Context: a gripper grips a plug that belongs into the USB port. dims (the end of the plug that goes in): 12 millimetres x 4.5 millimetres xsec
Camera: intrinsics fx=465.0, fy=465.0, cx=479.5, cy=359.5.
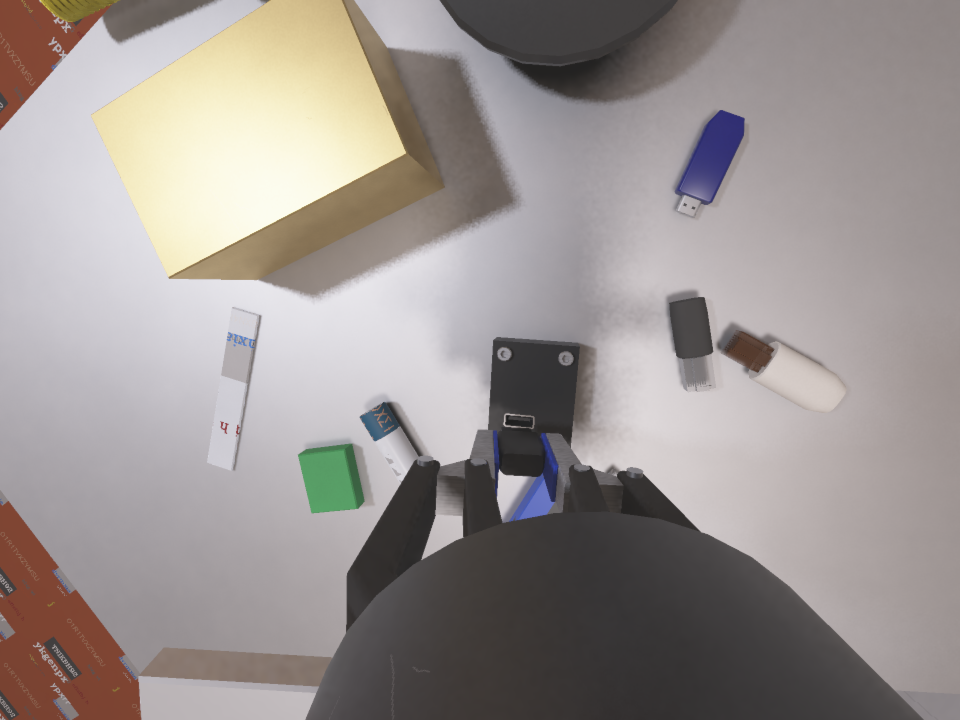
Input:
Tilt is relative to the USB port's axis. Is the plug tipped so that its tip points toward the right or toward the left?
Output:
Its tip points toward the left.

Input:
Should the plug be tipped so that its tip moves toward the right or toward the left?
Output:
Its tip should move toward the right.

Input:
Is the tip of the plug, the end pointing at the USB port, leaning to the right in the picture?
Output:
No

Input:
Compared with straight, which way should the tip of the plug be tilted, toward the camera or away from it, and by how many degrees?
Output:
Toward the camera, 1.9°

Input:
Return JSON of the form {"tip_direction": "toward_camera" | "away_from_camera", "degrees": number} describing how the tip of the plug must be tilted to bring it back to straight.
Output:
{"tip_direction": "toward_camera", "degrees": 1.9}

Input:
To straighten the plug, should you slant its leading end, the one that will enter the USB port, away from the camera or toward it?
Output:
toward

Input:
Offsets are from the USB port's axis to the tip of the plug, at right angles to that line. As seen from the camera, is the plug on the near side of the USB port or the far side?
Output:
near

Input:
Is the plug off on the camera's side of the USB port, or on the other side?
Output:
the camera's side
